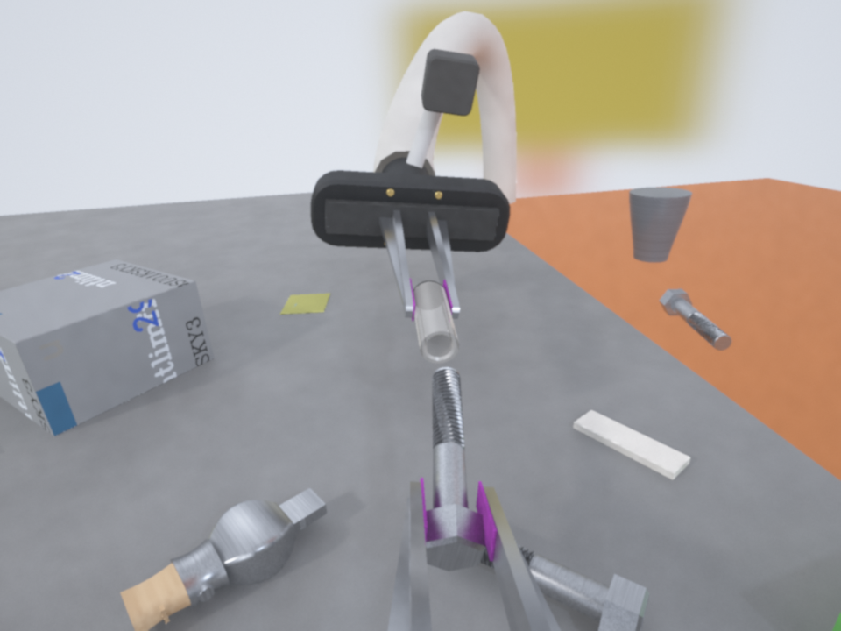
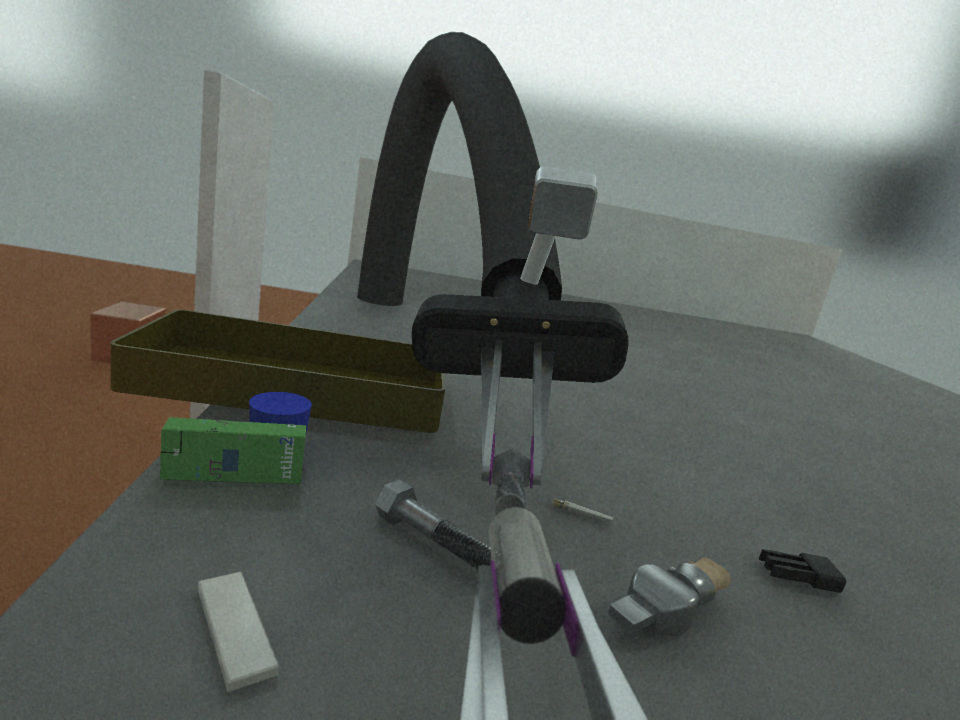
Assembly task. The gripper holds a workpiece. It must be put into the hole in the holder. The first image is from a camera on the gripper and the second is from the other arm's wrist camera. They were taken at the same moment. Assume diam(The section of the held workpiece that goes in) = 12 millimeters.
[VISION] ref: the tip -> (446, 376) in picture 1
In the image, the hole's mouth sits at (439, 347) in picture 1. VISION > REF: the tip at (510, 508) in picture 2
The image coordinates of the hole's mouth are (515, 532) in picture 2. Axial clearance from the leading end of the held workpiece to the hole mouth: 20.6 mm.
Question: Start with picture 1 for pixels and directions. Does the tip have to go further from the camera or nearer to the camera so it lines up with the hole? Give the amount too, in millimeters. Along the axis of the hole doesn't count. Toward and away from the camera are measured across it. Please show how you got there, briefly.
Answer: Picture 1: tip at (446, 376), hole at (439, 347)
Picture 2: tip at (510, 508), hole at (515, 532)
Let g be the gap along the axis, d the offset away from picture 1's camera, and s the offset to the right in picture 1
s ≈ 0.1 mm
In picture 1 it looks 12.4 mm out along the axis: 0.6 g + 0.8 d = 12.4
In picture 2 it looks 8.8 mm out along the axis: 0.43 g - 0.78 d + 0.46 s = 8.8
Solving: g = 20.5 mm, d = 0.1 mm
Answer: nearer, 0.1 mm
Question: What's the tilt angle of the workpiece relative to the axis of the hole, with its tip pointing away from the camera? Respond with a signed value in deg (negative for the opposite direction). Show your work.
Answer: Tip at (446, 376)
50 mm back along its center line: (449, 481)
If it were straight, that would be at (466, 470)
The difference has a component of 8.6 px further from the camera
At about 1.94 px/mm, that's 8.6 / 1.94 = 4.4 mm
Its back end leans asin(4.4 / 50) = 5° that way, so its tip points nearer to the camera
Answer: -5
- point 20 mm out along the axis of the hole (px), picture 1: (445, 375)
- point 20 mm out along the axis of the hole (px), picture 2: (510, 509)
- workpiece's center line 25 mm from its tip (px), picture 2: (510, 492)
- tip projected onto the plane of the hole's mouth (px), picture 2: (514, 532)
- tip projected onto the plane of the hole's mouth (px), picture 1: (440, 347)
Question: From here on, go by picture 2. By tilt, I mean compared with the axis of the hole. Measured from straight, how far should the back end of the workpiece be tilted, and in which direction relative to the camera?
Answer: 8°, toward the camera
